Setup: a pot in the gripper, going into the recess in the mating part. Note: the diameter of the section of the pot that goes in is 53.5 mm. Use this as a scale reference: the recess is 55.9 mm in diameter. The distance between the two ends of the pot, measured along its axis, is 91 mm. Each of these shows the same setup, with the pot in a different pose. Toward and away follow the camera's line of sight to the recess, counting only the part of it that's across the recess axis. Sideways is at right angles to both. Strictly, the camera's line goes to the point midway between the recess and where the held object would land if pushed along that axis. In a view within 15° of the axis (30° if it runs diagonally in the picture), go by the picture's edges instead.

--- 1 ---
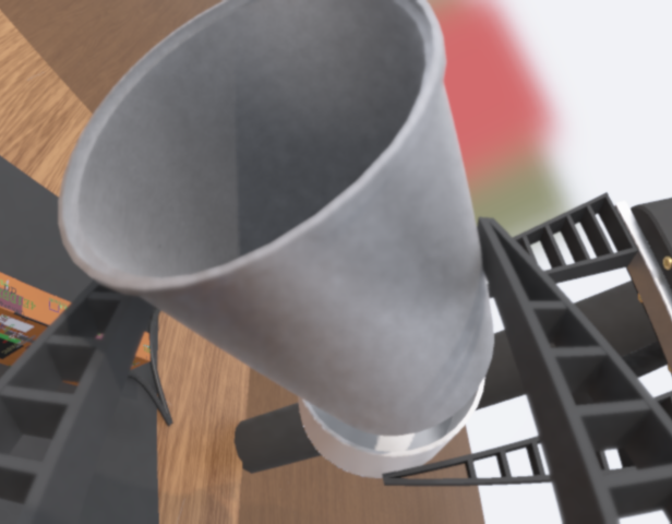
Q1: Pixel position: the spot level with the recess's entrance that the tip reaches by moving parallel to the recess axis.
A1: [390, 360]

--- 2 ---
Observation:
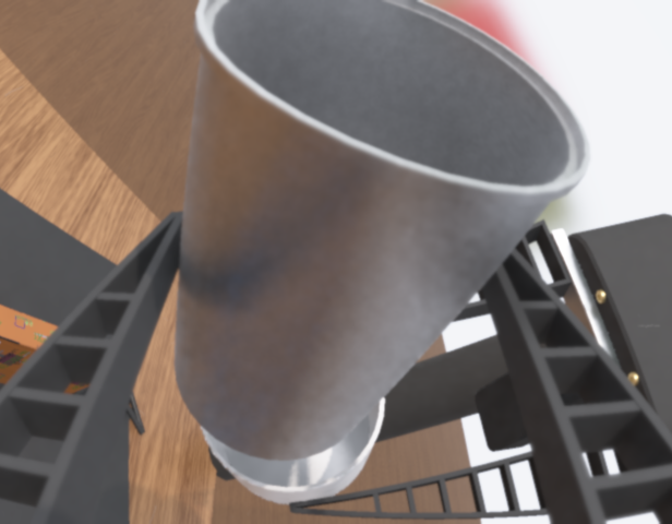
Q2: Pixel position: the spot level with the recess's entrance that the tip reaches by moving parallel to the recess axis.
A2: [281, 394]

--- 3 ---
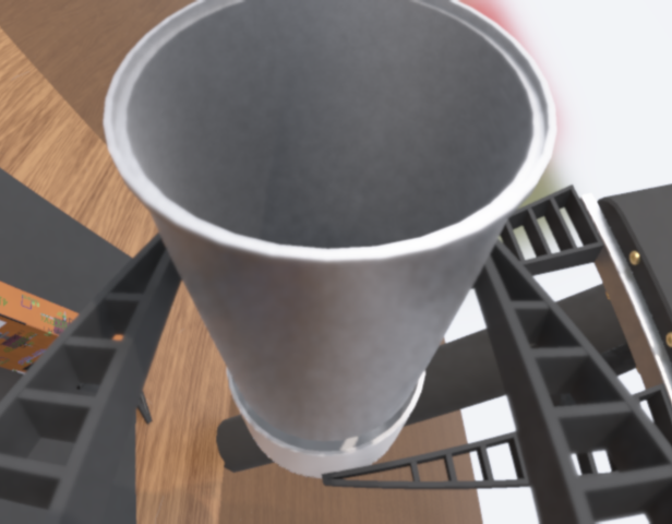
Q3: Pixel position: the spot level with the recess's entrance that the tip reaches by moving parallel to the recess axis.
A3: [325, 357]
